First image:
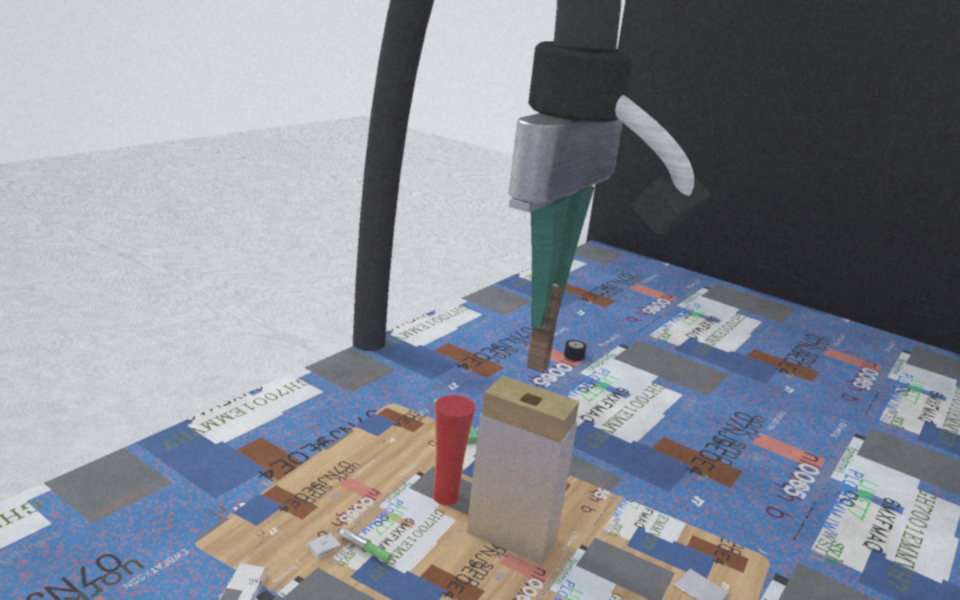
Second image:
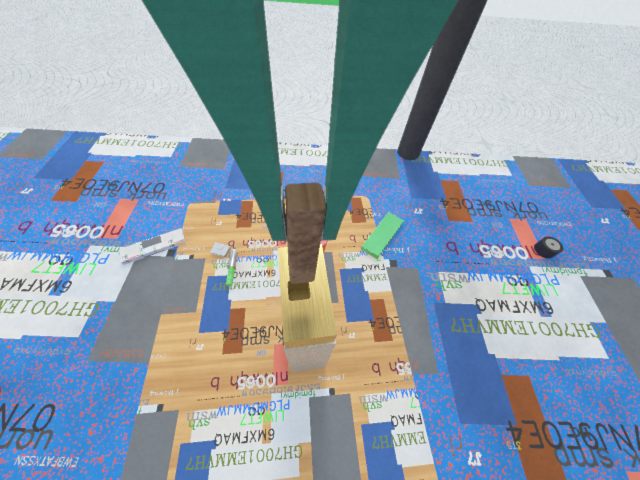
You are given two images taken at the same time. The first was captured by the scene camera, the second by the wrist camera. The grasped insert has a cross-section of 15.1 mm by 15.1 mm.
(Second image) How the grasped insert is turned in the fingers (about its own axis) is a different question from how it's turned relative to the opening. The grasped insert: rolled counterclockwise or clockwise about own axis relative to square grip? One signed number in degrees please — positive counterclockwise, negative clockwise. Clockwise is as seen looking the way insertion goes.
6.1
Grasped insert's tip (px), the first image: (537, 366)
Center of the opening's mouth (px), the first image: (531, 399)
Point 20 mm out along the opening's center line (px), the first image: (534, 377)
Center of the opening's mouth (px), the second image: (298, 289)
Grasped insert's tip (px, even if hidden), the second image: (301, 271)
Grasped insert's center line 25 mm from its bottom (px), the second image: (302, 250)
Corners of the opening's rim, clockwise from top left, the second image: (287, 280), (308, 278), (311, 298), (288, 301)
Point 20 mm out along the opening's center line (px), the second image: (298, 277)
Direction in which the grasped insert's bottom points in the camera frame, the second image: [-0.08, 0.55, 0.83]
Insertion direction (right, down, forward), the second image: [-0.04, 0.55, 0.84]
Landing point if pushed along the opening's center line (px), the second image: (302, 290)
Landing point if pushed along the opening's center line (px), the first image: (532, 398)
